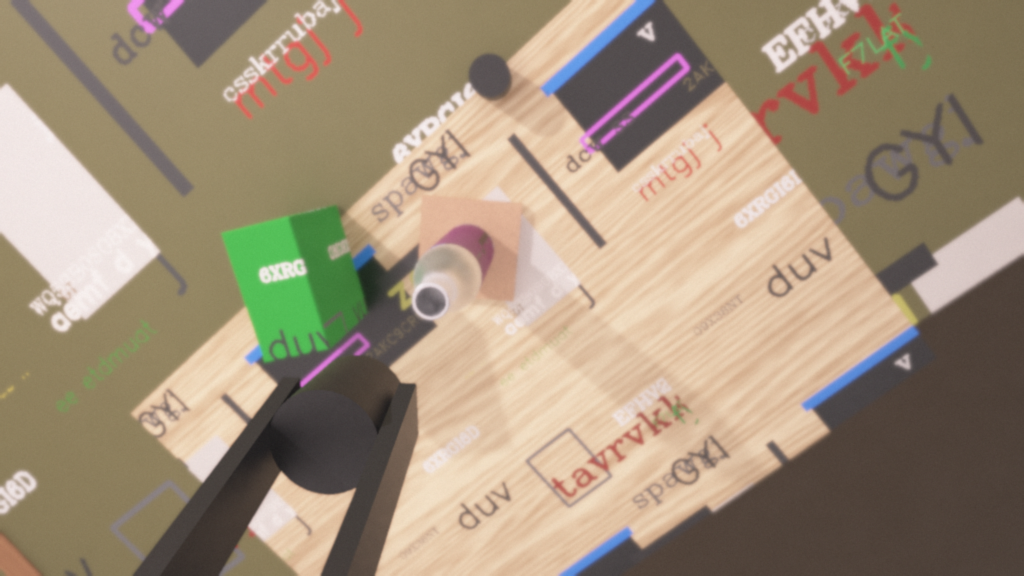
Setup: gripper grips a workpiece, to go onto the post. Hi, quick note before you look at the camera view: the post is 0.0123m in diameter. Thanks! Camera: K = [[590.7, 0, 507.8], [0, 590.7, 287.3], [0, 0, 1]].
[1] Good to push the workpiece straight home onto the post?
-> Yes. It's lined up and straight, so slide it straight on.
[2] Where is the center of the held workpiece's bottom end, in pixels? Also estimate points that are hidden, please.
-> (359, 399)
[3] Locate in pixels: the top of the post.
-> (430, 301)
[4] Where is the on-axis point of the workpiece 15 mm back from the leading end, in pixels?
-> (332, 433)
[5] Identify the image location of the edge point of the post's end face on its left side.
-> (411, 301)
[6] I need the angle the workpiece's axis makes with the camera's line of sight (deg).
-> 28 deg
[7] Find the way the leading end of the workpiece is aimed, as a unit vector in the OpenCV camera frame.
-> [0.07, -0.20, 0.98]
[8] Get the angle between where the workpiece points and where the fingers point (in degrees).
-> 12 deg
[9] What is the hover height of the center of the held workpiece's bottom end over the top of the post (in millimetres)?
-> 77.4 mm
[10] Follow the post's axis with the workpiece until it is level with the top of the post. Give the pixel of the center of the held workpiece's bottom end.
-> (430, 301)
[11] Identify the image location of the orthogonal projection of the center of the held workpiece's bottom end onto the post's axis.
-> (359, 399)
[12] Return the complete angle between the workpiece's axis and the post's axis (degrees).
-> 2 deg
